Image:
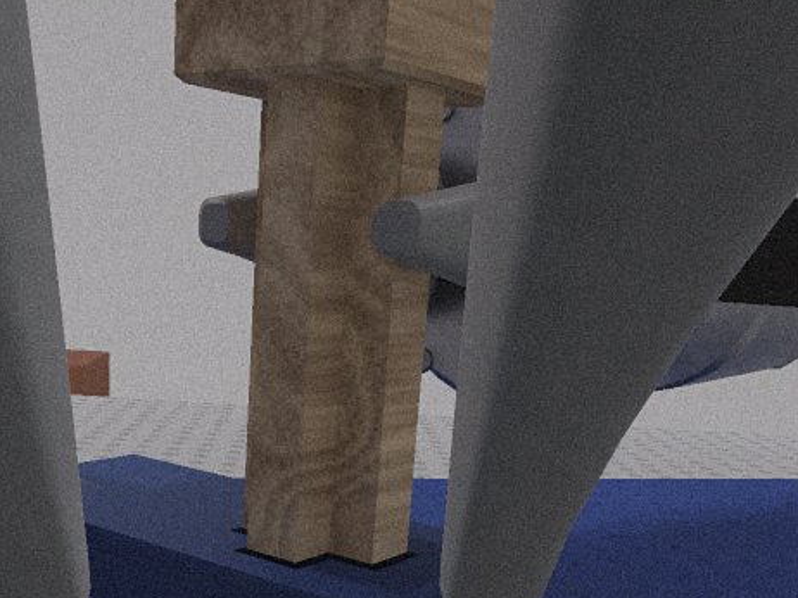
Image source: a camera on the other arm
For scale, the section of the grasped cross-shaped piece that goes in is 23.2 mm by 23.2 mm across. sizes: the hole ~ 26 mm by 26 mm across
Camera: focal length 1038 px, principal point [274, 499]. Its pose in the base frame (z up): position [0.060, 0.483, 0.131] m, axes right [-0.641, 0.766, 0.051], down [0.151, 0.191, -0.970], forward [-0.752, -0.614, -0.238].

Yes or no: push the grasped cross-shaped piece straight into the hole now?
Yes. It's lined up and straight, so slide it straight in.

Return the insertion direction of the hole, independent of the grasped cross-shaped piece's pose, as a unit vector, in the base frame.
[0.00, 0.00, -1.00]

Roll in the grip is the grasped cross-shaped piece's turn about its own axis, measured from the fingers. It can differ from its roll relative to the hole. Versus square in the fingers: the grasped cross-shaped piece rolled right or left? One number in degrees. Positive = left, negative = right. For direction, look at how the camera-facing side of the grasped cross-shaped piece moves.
0

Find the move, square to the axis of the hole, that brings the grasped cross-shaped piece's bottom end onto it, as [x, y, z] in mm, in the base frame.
[0.5, 0.4, 0.0]

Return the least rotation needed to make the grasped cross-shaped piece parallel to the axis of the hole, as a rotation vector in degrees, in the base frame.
[0, 0, 0]

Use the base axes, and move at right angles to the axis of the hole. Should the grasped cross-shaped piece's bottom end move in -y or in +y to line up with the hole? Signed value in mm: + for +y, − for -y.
0.4
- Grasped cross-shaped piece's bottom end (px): [322, 539]
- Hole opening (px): [322, 542]
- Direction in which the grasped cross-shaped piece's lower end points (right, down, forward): [-0.05, 0.97, 0.24]
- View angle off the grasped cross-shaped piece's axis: 74°
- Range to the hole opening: 14.9 cm

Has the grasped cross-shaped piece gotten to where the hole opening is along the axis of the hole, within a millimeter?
Yes
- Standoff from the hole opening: 0.2 mm
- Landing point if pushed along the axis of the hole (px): [322, 540]
